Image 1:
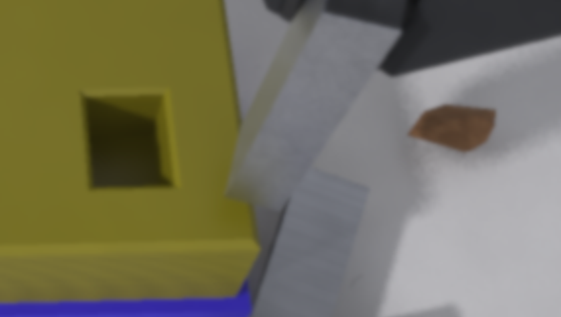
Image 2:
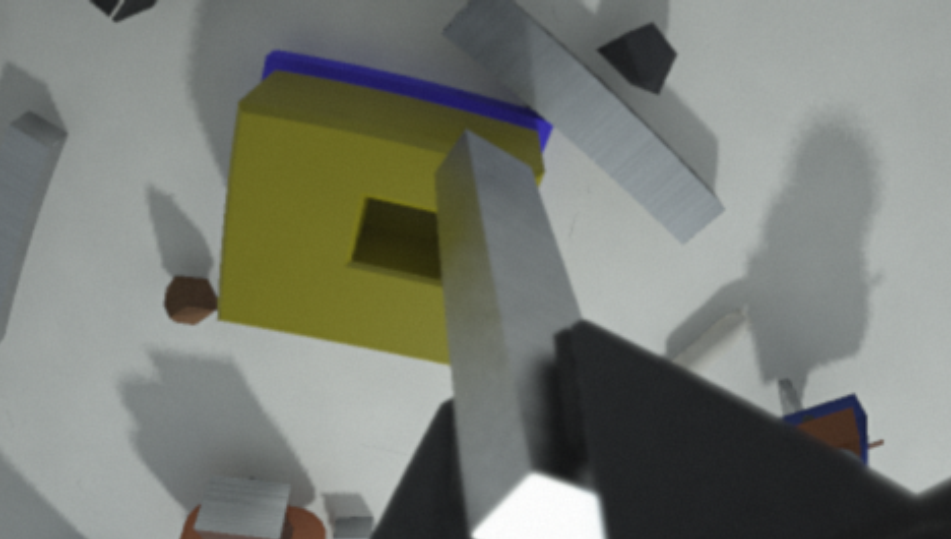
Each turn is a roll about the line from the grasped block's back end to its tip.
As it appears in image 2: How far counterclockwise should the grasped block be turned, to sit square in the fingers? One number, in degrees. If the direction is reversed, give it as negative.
-19
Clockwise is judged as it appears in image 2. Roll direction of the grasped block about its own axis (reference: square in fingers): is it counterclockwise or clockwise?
counterclockwise
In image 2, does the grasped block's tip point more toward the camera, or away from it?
away
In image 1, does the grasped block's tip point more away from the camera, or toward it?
away
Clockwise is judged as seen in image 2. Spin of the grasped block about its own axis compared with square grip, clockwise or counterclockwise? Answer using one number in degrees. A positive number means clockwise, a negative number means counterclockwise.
-19
